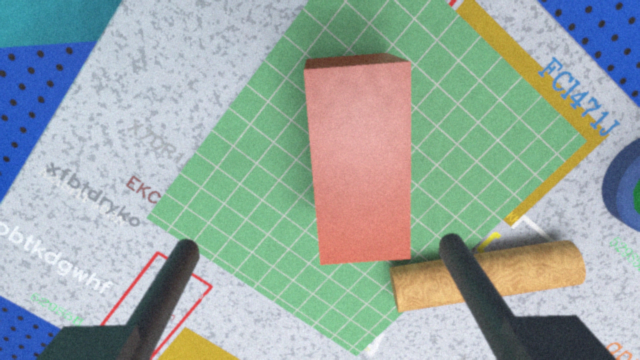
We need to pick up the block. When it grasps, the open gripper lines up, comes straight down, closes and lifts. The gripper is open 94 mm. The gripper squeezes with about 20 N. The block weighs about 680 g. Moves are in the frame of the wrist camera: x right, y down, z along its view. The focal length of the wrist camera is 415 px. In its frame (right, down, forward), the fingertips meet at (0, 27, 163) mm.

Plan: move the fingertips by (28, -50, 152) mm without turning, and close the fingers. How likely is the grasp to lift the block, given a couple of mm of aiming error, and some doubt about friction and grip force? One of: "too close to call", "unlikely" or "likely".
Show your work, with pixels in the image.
Open fingertips: (294, 150) and (418, 148)
Their height above the table: 39 mm
Way in: clear.
The fingers overlap it by 48 mm from their tips.
Width at the pads: 64 mm
Once gripped, the pads press on it head-on.
Weight: about 680 g
Center of mass: (355, 153), 3 mm horizontally from the middle of where it's gripped
The pads can hold that.
Answer: likely
